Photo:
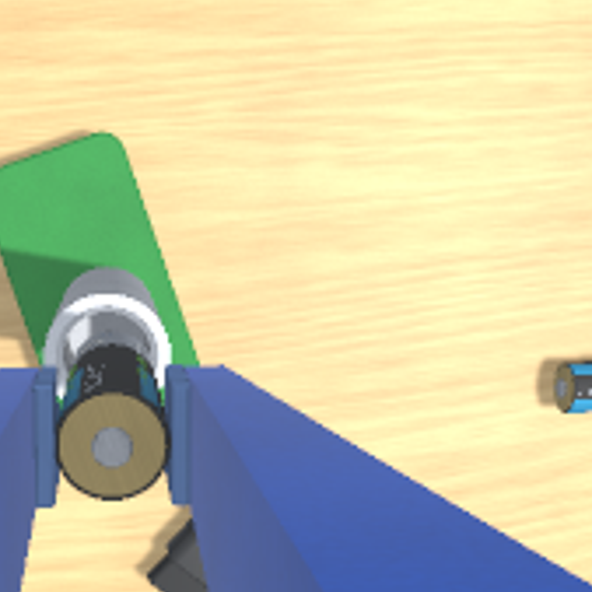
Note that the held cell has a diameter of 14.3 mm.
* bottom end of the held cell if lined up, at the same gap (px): [106, 371]
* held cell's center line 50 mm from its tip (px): [112, 445]

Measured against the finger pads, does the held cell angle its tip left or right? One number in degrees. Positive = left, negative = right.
0
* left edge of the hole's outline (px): [62, 356]
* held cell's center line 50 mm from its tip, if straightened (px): [113, 447]
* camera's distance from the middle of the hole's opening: 18.5 cm
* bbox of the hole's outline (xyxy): [62, 312, 151, 399]
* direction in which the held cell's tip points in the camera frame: [0.02, 0.00, 1.00]
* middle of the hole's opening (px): [107, 356]
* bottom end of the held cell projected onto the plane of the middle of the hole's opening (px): [111, 357]
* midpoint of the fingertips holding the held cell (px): [112, 421]
